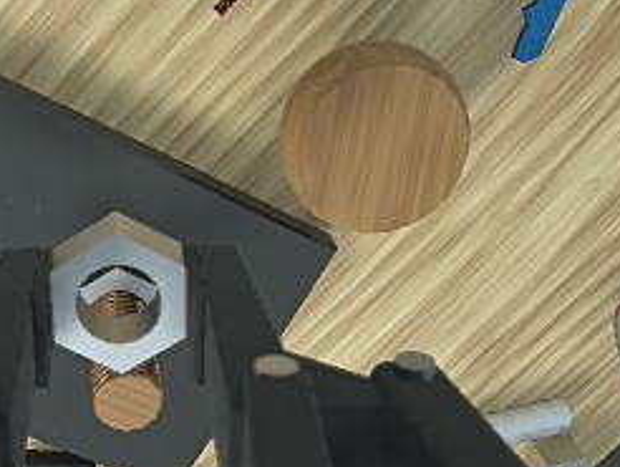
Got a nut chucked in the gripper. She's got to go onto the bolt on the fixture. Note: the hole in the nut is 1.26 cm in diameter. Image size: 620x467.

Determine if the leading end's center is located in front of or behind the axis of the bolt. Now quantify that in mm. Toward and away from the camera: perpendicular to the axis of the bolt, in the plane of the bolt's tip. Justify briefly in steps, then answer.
Leading end at (118, 278), bolt at (128, 403)
Gap along the axis ≈ 3.2 mm
Pushed straight on, it lands at (117, 269)
Its miss has a component of 134.0 px toward the viewer
Scale that way ≈ 5.29 px/mm
Offset = 134.0 / 5.29 = 25.3 mm
=> in front, 25.3 mm
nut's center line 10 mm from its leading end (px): (118, 304)
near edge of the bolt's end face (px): (125, 375)
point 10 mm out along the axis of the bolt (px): (132, 438)
